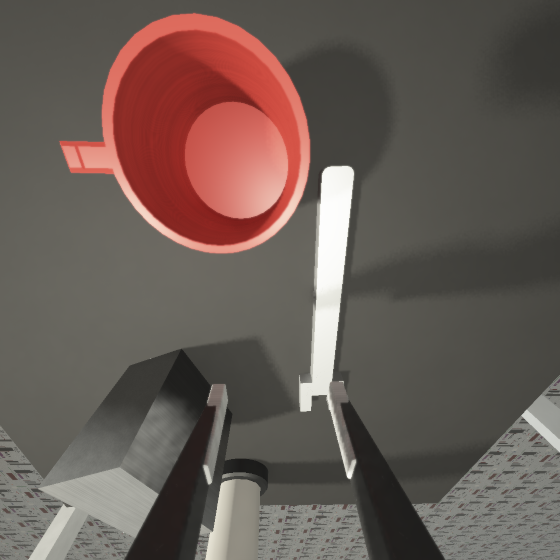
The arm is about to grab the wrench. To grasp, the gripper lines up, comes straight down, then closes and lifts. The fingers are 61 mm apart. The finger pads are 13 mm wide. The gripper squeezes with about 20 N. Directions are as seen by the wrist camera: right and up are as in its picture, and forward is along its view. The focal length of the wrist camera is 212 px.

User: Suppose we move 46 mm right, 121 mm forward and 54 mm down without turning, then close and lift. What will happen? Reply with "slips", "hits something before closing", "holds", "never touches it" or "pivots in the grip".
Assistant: pivots in the grip

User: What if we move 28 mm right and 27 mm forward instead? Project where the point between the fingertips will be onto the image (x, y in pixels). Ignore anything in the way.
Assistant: (316, 371)

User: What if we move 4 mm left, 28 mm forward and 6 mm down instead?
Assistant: (273, 379)

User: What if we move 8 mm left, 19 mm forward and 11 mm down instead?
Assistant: (266, 391)

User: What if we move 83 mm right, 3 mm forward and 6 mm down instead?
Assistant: (412, 398)
